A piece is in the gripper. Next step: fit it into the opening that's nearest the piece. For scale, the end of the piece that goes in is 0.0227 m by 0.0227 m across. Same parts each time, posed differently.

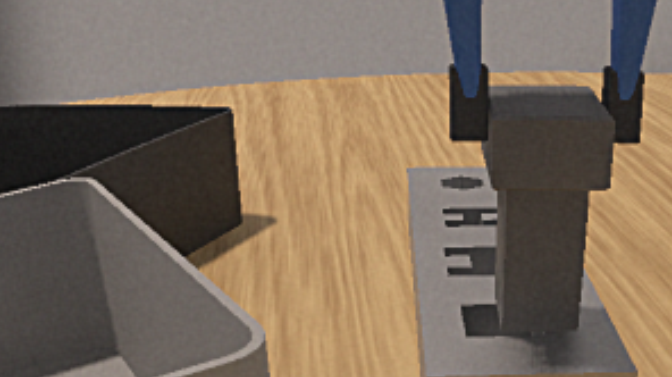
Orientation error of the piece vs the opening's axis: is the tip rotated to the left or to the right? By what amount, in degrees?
0.4 degrees left

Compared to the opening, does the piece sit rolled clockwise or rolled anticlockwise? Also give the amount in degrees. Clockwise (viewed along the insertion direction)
1.0 degrees clockwise

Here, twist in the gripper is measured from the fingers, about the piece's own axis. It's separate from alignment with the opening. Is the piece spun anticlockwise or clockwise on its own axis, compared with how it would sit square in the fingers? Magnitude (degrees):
0.0 degrees

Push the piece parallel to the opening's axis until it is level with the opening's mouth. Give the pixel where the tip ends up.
x=534, y=319

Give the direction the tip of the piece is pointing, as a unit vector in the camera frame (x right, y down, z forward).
[0.03, 0.81, 0.58]

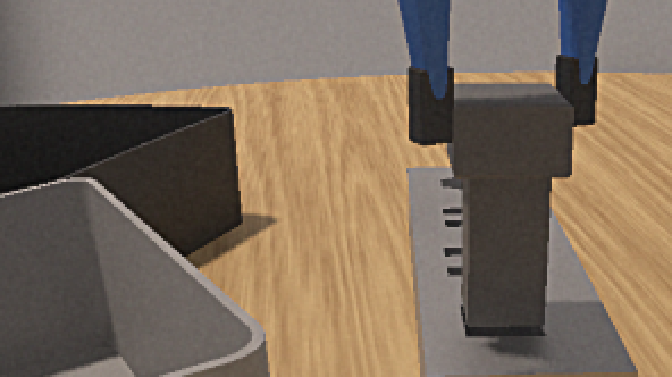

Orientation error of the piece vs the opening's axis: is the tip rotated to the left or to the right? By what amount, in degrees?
0.0 degrees

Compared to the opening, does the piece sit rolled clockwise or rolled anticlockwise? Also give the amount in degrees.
0.0 degrees

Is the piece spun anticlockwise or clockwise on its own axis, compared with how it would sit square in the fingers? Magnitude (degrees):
26.8 degrees clockwise

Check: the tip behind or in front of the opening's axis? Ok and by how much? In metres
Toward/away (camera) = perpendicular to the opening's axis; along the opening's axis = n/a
0.0002 m behind

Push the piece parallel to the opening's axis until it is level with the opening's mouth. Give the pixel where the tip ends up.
x=501, y=318

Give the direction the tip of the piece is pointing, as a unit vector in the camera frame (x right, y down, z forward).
[0.03, 0.86, 0.51]

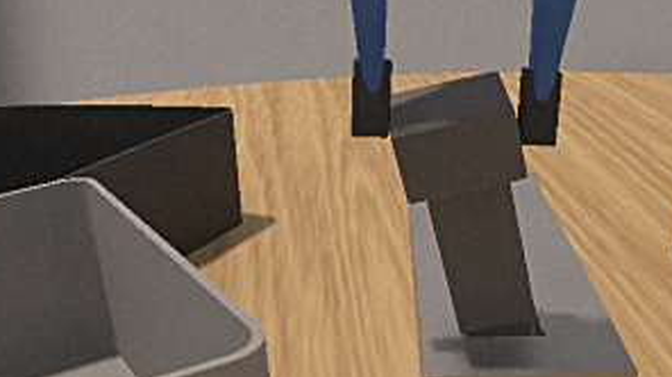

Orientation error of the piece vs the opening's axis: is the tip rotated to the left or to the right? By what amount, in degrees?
11.5 degrees right

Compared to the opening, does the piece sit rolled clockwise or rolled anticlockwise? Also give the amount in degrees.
0.5 degrees clockwise

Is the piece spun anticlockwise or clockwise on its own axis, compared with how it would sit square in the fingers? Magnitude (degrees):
0.6 degrees anticlockwise

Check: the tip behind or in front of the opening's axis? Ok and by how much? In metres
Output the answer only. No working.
0.0016 m in front

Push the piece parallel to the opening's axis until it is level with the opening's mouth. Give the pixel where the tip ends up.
x=493, y=320

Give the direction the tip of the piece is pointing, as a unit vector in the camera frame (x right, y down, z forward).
[0.24, 0.75, 0.61]

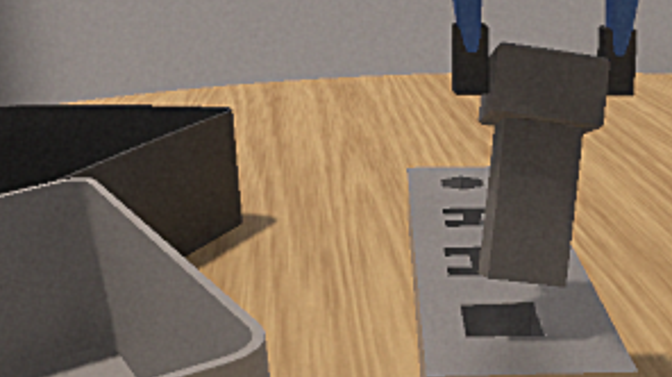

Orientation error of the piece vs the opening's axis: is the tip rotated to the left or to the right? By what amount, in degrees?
4.7 degrees left

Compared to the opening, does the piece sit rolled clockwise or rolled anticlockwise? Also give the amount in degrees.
0.0 degrees

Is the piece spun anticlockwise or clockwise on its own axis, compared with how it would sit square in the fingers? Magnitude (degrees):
1.2 degrees anticlockwise

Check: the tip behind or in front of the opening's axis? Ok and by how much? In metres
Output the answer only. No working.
0.0023 m in front

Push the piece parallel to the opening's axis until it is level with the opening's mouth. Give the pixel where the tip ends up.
x=518, y=322

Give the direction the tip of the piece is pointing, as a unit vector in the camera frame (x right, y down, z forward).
[-0.10, 0.97, 0.20]

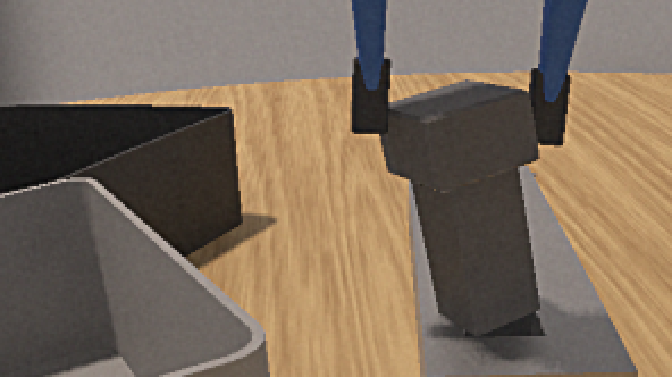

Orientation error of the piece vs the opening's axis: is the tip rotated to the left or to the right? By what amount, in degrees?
10.3 degrees right

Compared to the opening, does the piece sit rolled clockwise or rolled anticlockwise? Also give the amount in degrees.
26.0 degrees anticlockwise

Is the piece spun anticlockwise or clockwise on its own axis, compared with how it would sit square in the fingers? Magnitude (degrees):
26.1 degrees anticlockwise

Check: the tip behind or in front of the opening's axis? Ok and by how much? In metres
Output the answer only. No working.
0.0007 m in front

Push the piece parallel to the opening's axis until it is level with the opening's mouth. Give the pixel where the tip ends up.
x=488, y=319

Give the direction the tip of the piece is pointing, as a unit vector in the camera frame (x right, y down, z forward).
[0.21, 0.83, 0.51]

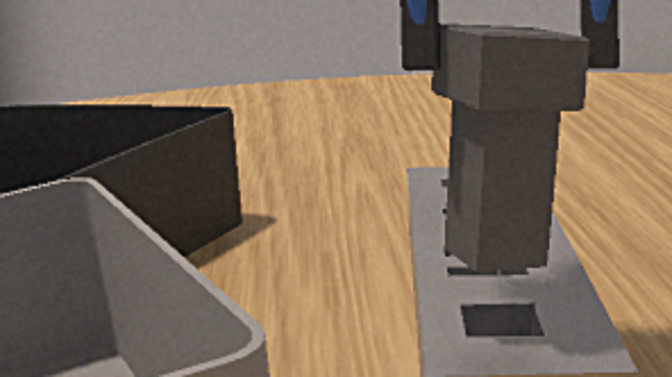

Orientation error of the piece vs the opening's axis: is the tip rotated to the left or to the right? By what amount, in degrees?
2.8 degrees left

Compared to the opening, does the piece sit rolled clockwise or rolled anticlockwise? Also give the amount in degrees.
19.3 degrees anticlockwise

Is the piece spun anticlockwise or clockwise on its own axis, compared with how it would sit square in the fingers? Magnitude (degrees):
28.8 degrees anticlockwise

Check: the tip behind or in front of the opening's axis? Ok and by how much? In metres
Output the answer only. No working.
0.0013 m in front

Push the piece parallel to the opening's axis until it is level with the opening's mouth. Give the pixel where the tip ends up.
x=493, y=320

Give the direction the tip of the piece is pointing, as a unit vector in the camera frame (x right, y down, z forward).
[-0.03, 0.89, 0.46]
